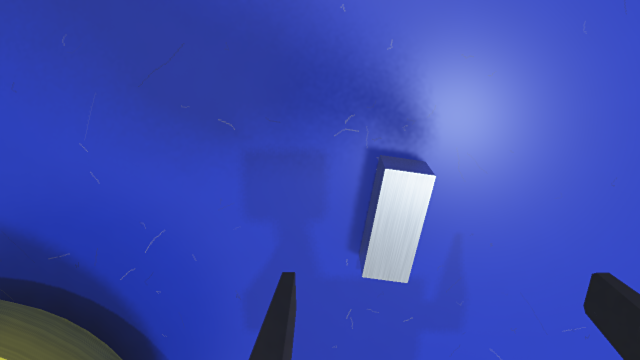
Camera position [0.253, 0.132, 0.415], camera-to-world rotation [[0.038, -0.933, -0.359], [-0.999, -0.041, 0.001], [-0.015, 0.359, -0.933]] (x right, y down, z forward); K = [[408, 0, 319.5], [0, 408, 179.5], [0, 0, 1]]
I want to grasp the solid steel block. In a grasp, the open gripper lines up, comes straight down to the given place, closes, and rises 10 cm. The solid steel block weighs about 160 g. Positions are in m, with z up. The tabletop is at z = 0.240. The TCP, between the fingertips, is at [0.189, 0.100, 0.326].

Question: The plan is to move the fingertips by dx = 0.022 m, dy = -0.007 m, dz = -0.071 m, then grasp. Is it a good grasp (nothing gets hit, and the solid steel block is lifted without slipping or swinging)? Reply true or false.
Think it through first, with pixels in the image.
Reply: Open fingertips: [327, 137] and [515, 136]
Their height above the table: 0.015 m
Way in: clear.
Between the pads: nothing. They close 0.006 m to the side of it.
Answer: false

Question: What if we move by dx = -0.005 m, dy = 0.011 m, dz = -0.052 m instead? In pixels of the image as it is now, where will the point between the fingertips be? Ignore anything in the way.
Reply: [375, 215]

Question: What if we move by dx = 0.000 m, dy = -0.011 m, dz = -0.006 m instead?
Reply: [477, 278]

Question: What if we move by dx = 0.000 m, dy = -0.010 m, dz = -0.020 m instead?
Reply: [456, 250]
